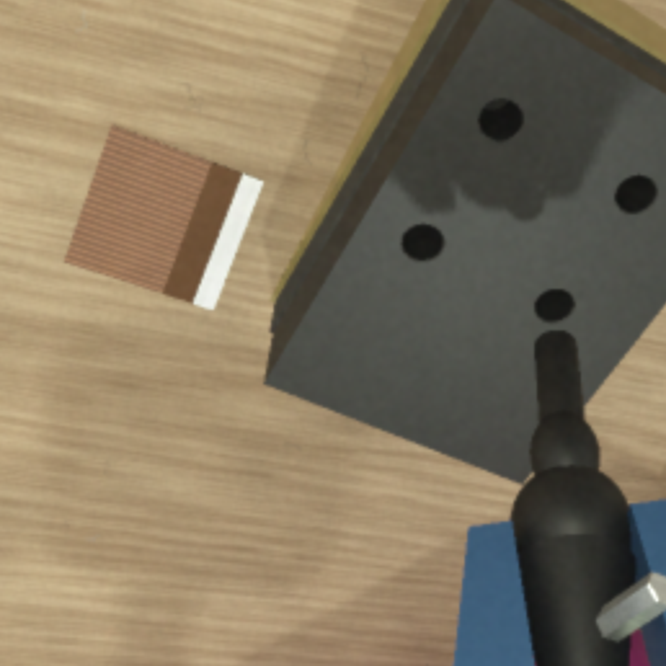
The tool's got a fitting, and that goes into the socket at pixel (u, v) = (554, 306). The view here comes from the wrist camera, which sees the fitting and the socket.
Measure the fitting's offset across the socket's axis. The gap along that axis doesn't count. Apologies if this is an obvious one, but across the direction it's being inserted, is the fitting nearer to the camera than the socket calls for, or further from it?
nearer

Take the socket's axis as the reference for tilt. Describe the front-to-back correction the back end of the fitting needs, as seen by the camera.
Leaning toward the camera

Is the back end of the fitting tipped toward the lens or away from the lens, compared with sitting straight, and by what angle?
Away from the lens, 10.3°

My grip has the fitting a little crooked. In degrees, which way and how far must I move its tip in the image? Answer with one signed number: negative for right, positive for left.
8.0°

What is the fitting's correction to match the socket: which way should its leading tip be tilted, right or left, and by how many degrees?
Left, 8.0 degrees

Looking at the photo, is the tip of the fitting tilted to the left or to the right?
To the right.

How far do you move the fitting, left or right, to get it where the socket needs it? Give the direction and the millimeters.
1.5 mm right

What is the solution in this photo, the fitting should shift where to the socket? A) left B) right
B
